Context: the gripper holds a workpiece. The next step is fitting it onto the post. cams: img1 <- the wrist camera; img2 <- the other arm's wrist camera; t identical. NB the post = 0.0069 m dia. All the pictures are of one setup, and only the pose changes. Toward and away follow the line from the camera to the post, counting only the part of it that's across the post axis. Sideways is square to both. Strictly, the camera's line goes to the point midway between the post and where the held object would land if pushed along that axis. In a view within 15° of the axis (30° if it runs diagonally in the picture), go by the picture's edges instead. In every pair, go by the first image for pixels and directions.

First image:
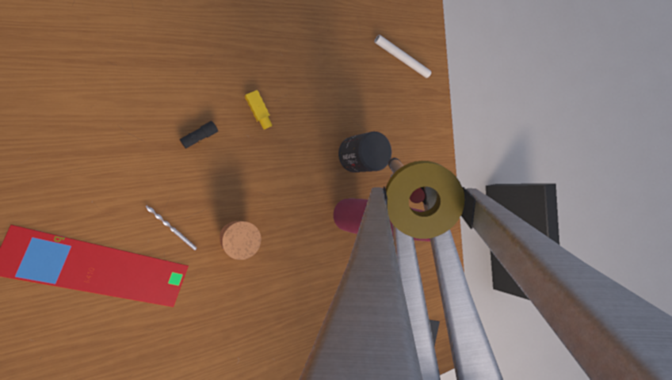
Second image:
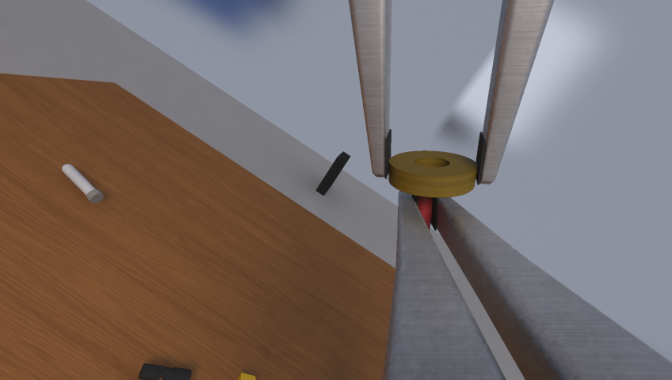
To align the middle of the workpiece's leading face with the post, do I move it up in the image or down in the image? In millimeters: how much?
up, 0.5 mm
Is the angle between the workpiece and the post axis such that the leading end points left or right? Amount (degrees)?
left, 0.2 degrees
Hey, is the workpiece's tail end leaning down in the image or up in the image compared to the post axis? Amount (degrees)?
down, 0.2 degrees
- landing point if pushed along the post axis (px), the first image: (421, 197)
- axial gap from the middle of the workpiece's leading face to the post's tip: 0.2 mm

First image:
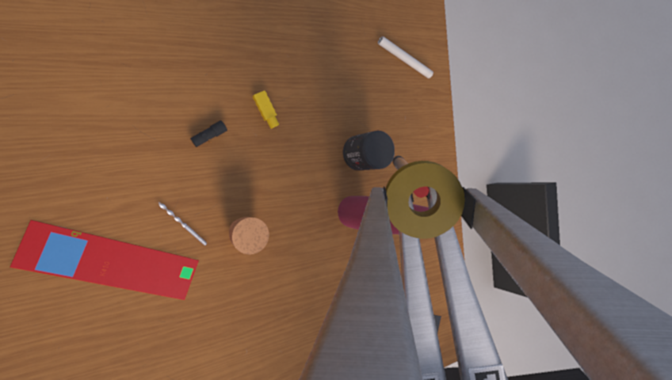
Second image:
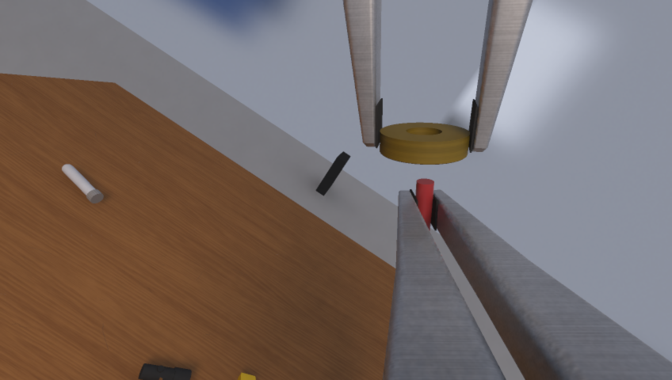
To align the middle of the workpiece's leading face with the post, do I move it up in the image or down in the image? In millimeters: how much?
up, 0.3 mm
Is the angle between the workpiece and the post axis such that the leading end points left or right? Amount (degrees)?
right, 0.1 degrees
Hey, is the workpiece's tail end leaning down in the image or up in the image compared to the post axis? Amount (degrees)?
down, 0.3 degrees
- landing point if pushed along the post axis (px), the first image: (417, 191)
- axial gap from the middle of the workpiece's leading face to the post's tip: 12.0 mm

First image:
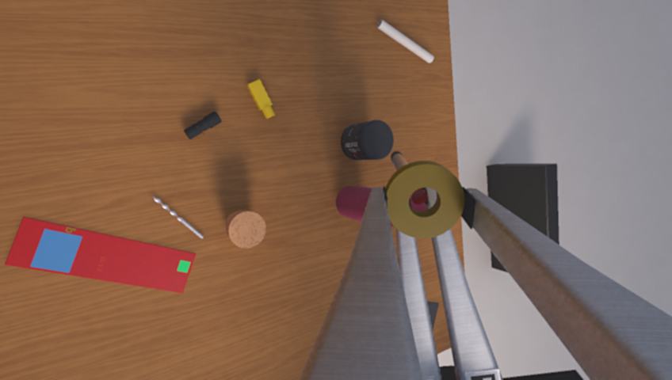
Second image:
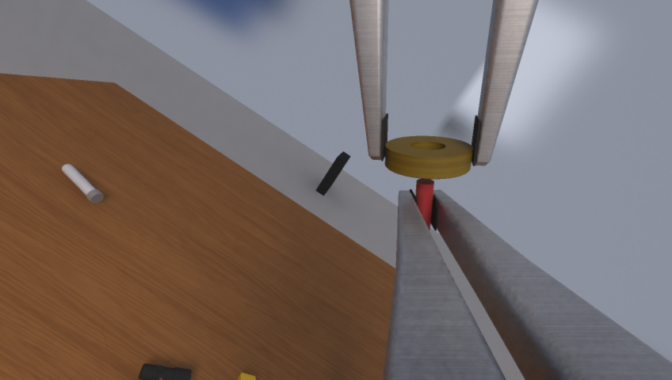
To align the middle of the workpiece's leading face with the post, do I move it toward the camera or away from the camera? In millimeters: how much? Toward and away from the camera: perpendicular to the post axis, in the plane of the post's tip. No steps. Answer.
away, 1.8 mm
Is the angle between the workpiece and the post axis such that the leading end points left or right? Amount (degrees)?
0.0 degrees
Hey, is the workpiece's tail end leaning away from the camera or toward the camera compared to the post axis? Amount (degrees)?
0.0 degrees
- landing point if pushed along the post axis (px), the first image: (419, 193)
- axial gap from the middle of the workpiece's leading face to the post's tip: 6.0 mm

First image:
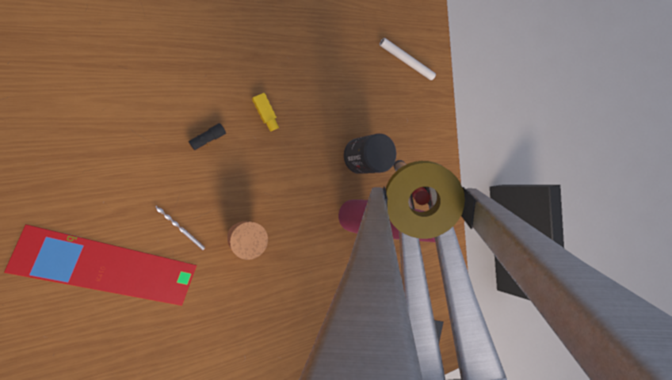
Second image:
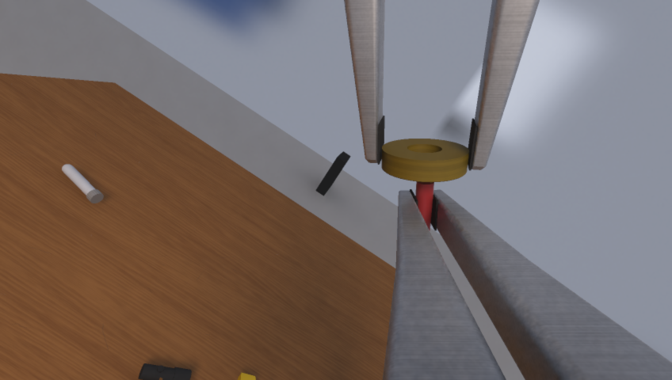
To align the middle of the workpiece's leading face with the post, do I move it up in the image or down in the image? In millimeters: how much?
down, 1.5 mm
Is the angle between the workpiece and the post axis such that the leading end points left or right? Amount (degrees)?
0.0 degrees
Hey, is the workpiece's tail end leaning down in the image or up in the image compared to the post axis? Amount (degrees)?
0.0 degrees
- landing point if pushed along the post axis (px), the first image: (419, 194)
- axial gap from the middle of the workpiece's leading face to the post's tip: 5.0 mm

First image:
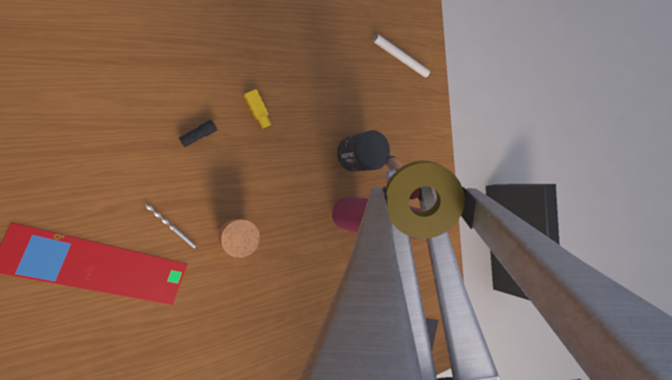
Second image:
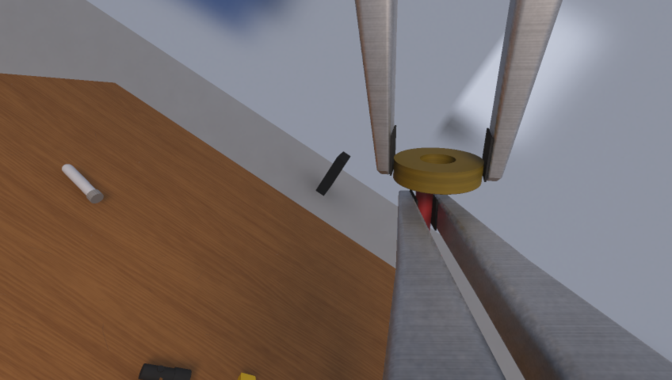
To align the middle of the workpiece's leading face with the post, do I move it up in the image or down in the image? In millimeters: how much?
up, 1.9 mm
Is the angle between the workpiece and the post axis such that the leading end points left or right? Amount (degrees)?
0.0 degrees
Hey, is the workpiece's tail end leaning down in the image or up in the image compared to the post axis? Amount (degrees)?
0.0 degrees
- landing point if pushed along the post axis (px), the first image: (420, 196)
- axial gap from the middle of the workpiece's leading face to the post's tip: 2.1 mm
